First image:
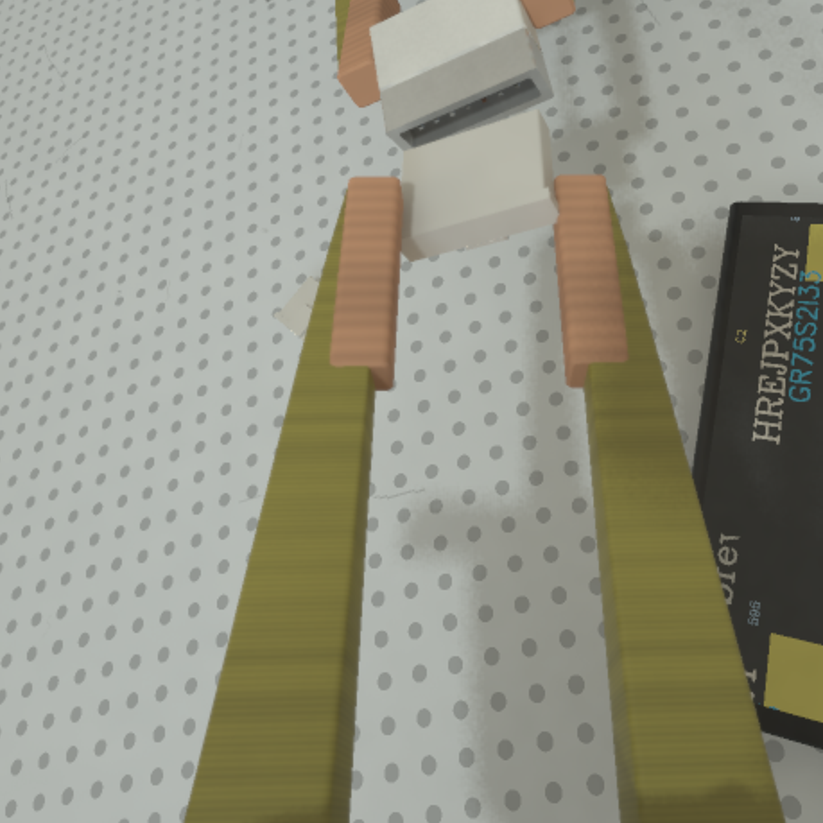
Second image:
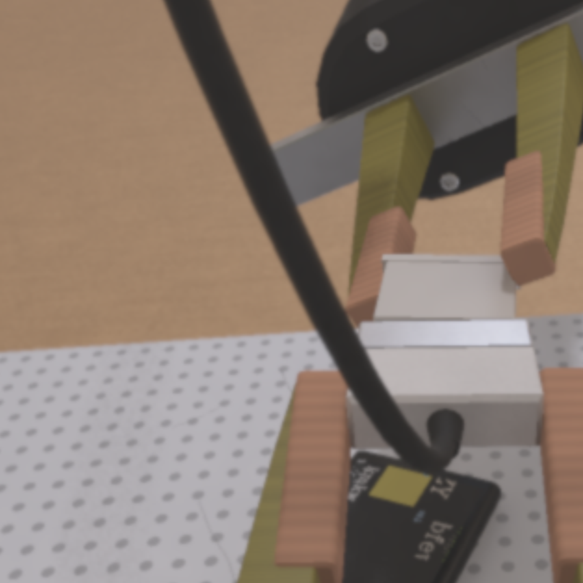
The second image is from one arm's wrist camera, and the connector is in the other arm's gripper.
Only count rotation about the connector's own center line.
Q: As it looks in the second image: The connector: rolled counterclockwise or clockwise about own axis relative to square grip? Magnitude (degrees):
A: Clockwise, 24°
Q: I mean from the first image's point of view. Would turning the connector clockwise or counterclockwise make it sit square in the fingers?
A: Clockwise
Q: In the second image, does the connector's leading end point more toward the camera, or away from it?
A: Toward
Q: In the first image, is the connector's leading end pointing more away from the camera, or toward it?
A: Away
